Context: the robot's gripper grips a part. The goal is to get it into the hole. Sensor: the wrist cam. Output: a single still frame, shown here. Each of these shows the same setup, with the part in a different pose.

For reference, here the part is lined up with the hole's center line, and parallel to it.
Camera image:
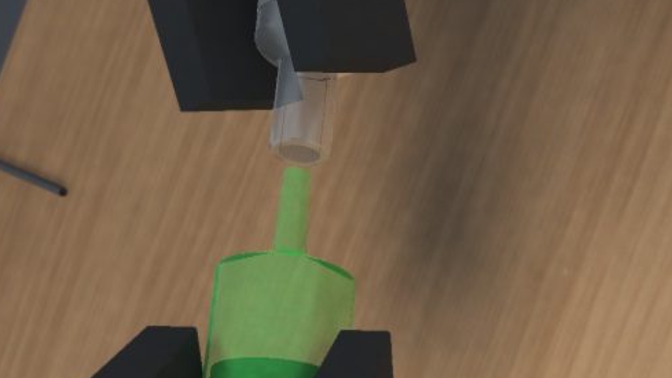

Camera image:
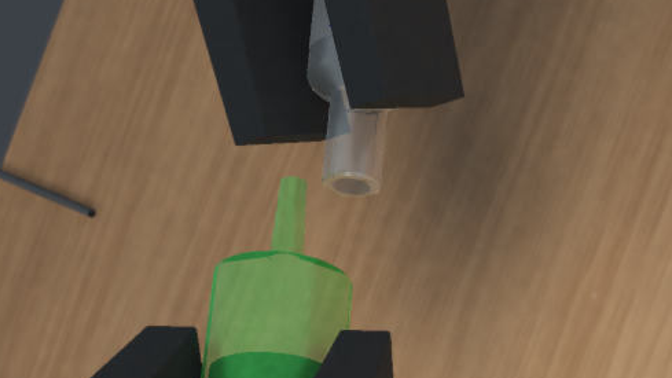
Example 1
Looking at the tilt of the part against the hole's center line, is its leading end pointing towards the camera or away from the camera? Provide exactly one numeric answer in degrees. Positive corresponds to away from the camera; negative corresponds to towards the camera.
5
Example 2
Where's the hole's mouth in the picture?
(351, 186)
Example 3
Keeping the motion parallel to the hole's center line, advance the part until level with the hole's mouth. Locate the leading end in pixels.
(294, 178)
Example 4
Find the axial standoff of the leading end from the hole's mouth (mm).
0.6 mm

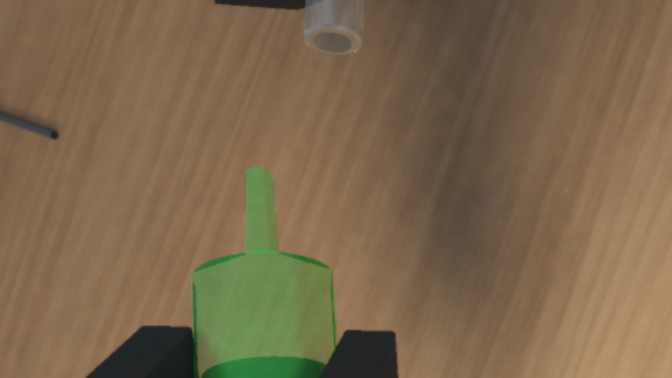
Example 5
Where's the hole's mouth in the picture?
(332, 42)
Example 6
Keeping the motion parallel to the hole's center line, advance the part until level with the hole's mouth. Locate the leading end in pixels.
(269, 36)
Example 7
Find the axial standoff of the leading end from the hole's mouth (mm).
20.0 mm

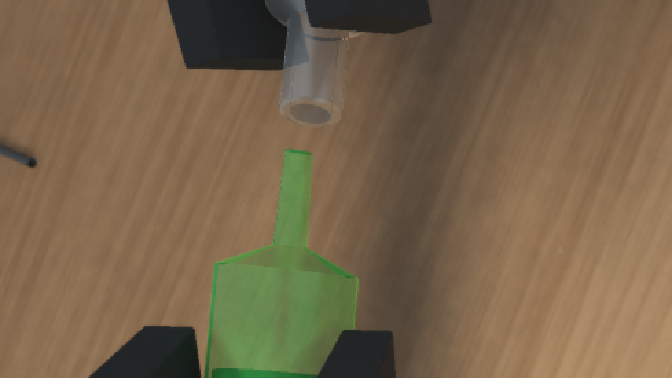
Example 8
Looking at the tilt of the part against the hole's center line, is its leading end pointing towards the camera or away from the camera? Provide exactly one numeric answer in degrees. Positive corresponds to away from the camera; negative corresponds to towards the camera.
-18
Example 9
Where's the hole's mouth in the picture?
(310, 114)
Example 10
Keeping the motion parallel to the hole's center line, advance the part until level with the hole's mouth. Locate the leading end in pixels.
(304, 99)
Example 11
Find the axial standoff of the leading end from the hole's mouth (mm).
7.1 mm

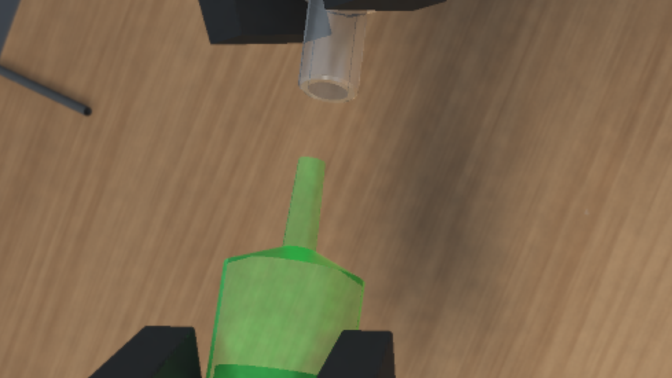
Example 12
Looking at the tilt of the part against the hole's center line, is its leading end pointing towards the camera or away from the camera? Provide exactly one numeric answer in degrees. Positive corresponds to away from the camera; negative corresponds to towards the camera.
-6
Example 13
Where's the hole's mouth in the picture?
(328, 91)
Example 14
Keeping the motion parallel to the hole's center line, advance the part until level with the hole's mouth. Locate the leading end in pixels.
(322, 79)
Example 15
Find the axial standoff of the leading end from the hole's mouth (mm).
11.2 mm

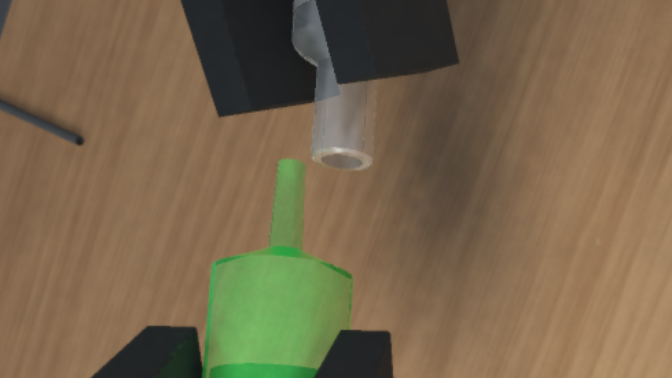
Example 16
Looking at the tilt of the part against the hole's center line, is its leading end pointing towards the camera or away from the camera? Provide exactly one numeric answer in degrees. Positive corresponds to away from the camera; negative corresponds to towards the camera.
0
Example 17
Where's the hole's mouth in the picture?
(341, 161)
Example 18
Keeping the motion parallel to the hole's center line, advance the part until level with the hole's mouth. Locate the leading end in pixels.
(292, 159)
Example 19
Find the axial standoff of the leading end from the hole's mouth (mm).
0.5 mm

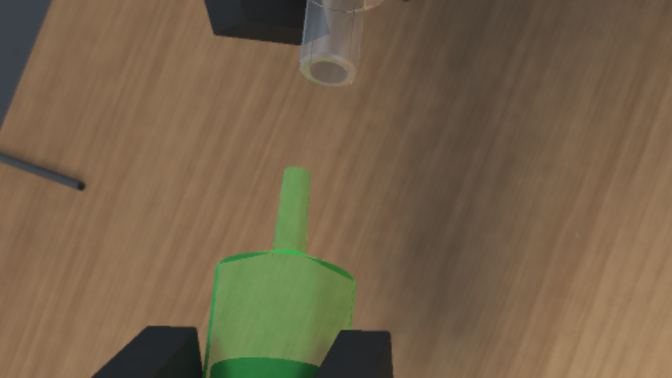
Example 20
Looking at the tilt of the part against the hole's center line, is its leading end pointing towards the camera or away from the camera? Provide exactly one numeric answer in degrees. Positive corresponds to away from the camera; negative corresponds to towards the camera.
-4
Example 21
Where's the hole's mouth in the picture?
(328, 72)
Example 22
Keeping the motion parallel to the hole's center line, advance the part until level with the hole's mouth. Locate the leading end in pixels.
(309, 68)
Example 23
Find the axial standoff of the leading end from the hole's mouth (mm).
15.9 mm

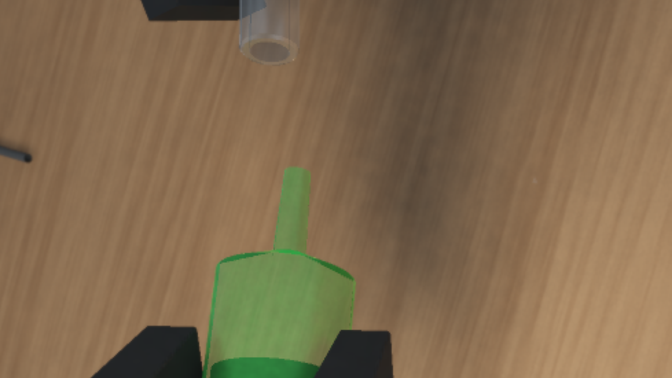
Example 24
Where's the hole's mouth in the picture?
(269, 52)
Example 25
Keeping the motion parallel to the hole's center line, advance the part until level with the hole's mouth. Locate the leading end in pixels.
(297, 49)
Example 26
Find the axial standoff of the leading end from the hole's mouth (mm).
17.9 mm
